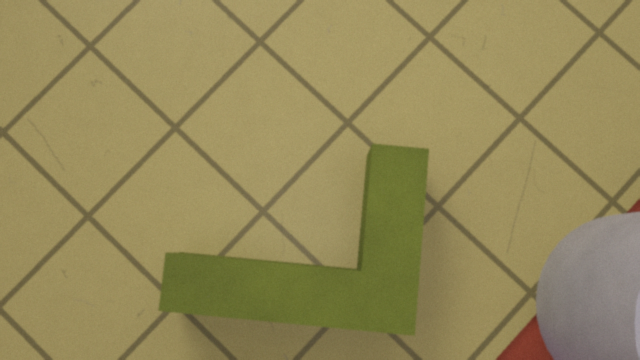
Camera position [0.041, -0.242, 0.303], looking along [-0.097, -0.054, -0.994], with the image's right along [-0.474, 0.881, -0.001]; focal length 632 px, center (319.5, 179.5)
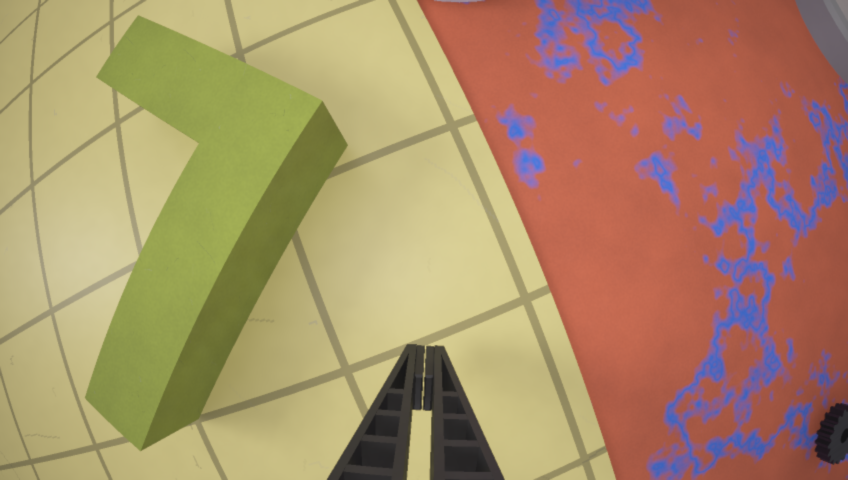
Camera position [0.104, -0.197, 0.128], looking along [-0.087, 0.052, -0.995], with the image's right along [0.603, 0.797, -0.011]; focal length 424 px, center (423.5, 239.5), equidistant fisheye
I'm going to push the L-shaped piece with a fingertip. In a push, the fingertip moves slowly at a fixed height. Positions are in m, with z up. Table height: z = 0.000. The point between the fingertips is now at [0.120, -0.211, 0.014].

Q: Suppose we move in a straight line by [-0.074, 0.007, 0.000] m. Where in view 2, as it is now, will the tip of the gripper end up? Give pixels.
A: [290, 136]

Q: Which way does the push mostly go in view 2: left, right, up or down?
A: up

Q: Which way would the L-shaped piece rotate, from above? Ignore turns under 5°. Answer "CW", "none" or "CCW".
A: CCW

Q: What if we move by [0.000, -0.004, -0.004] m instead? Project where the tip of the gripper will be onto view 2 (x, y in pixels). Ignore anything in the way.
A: [413, 367]

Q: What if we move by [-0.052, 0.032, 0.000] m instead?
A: [403, 142]
